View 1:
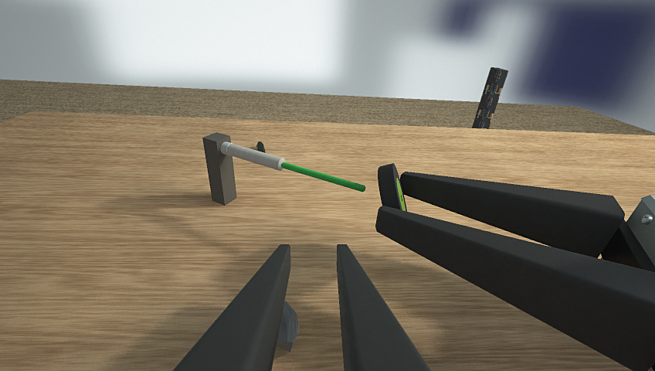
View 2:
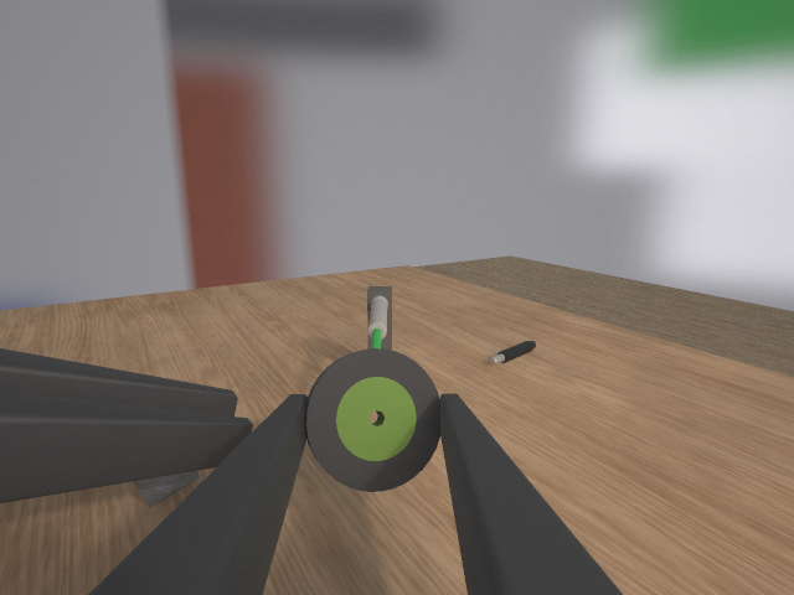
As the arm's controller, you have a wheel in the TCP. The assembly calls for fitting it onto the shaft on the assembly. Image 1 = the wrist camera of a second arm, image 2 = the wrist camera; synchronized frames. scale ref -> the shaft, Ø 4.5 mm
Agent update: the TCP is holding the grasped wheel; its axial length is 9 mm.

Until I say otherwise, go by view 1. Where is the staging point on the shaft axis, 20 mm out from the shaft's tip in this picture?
x=395, y=198

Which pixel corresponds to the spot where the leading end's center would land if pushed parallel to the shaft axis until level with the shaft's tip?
x=364, y=194

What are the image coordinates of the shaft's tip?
x=364, y=189

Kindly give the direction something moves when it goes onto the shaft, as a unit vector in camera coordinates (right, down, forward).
[-0.89, -0.27, 0.37]

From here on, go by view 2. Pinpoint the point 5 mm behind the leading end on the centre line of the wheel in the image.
x=374, y=417

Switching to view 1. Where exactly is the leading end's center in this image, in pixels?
x=386, y=201

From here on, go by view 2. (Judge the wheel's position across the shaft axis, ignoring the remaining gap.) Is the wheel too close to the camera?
No.

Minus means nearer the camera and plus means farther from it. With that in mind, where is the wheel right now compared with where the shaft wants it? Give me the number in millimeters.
+3.9 mm

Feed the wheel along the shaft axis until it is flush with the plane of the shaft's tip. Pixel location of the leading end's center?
x=372, y=396

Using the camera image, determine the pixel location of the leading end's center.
x=370, y=416

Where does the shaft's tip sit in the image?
x=372, y=386

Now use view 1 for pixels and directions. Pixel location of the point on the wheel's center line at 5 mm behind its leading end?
x=394, y=199

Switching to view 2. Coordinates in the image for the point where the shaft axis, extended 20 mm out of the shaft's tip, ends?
x=370, y=413

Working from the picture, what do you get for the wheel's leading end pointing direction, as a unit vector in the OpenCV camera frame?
[-0.28, 0.17, 0.95]

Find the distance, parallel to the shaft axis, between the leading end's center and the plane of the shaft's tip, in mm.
15.1 mm

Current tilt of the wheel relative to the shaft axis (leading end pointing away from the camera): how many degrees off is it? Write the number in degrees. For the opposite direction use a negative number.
+25.5

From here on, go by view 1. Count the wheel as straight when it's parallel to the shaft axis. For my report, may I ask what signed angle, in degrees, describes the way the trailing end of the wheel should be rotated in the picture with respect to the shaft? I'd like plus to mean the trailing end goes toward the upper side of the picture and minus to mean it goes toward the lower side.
-28.4°

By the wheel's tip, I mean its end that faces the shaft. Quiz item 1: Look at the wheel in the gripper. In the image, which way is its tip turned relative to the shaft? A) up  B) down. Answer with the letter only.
B
